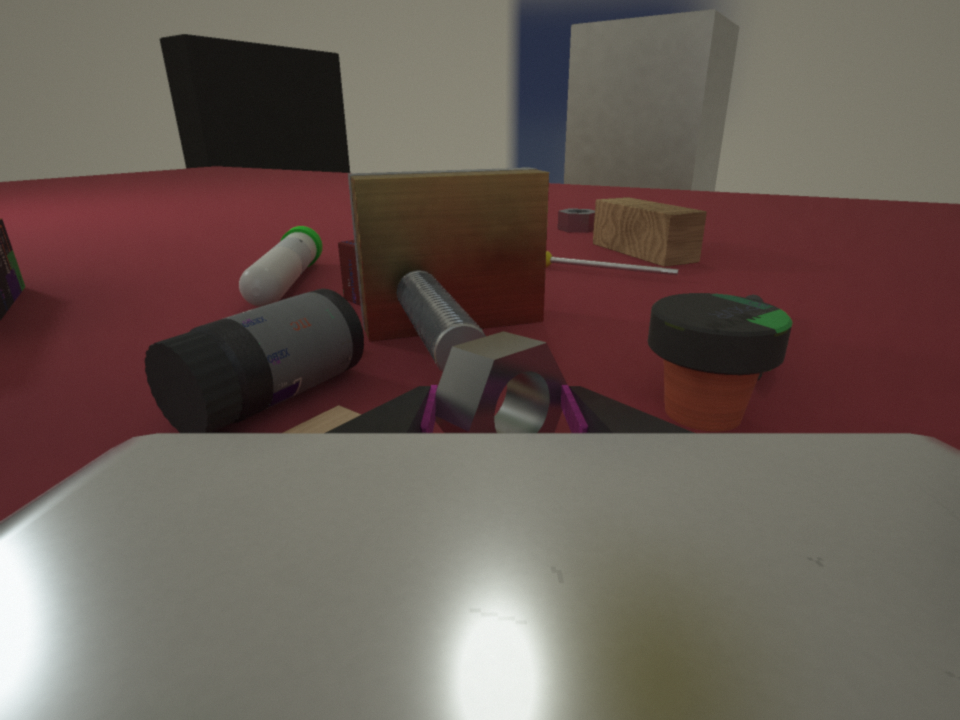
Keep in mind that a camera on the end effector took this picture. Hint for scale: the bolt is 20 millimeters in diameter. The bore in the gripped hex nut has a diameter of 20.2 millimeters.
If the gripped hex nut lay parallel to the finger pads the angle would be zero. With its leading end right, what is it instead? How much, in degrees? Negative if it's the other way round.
-40
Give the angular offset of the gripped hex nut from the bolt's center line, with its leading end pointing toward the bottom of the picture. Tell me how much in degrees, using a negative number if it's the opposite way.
+5
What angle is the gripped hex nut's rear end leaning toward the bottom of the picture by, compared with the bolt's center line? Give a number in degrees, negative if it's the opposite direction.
-5
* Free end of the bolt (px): (462, 351)
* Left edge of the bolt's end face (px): (435, 354)
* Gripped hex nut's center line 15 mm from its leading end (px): (517, 406)
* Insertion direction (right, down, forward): [-0.29, -0.37, 0.88]
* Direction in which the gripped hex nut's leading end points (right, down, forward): [-0.65, -0.21, 0.73]
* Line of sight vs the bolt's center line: 27°
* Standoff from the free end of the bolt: 31.8 mm
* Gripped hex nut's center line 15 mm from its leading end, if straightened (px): (498, 416)
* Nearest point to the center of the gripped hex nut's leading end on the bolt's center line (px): (491, 391)
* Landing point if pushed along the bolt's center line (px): (453, 352)
